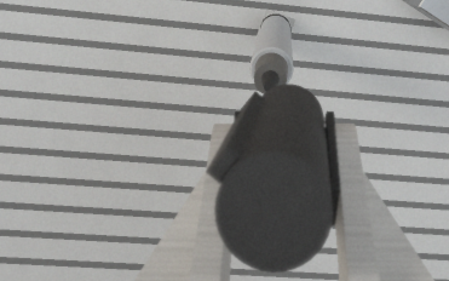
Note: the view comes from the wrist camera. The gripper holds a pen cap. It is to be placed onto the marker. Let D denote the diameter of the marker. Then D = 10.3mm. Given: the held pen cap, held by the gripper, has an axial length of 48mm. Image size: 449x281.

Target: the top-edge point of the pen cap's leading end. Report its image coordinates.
x=288, y=83

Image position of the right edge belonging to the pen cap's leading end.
x=323, y=119

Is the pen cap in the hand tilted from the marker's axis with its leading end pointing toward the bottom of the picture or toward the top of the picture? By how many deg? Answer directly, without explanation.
Down, 3.9 degrees

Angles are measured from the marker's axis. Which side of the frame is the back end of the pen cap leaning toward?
Left

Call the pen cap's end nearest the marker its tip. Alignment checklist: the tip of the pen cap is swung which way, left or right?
right

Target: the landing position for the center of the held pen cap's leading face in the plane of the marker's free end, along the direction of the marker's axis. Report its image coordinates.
x=287, y=88

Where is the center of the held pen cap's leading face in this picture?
x=288, y=119

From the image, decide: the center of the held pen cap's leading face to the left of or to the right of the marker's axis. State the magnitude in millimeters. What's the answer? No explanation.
Right, 5 mm

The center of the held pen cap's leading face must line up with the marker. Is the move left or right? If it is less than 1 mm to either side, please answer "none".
Left

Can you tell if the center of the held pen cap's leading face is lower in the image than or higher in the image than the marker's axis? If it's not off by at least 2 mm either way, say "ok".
ok

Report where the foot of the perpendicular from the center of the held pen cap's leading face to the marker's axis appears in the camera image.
x=266, y=117

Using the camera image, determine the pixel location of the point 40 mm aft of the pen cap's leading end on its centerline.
x=277, y=188

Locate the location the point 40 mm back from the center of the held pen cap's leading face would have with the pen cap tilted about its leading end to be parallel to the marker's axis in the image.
x=290, y=207
